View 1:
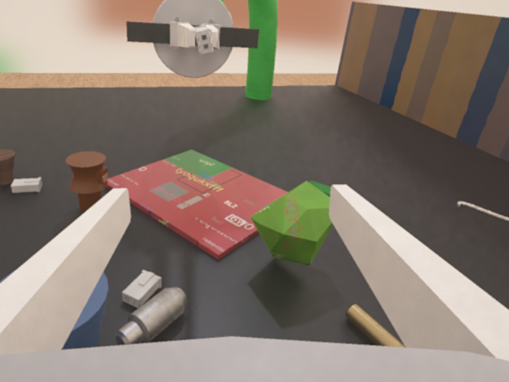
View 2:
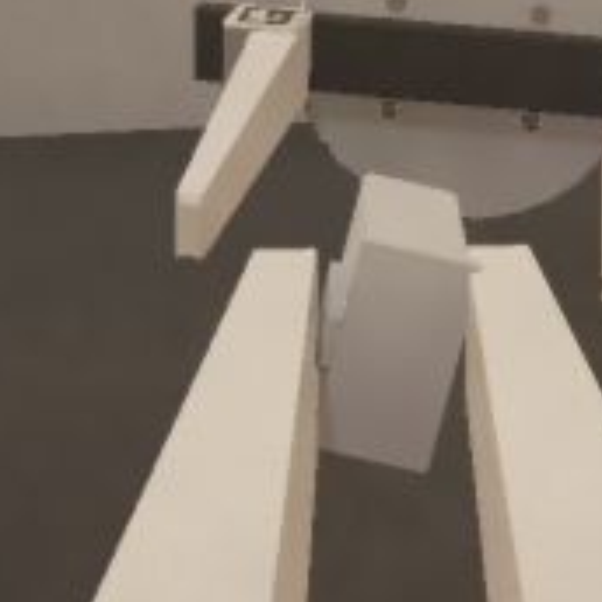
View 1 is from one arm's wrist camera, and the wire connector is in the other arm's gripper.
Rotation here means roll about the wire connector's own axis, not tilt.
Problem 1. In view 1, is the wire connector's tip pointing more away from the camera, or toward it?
toward
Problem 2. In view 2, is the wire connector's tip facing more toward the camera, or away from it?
away
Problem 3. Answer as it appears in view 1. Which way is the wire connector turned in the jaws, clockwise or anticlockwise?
anticlockwise
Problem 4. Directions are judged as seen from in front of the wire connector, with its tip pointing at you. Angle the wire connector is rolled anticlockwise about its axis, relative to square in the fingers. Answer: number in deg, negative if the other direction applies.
15
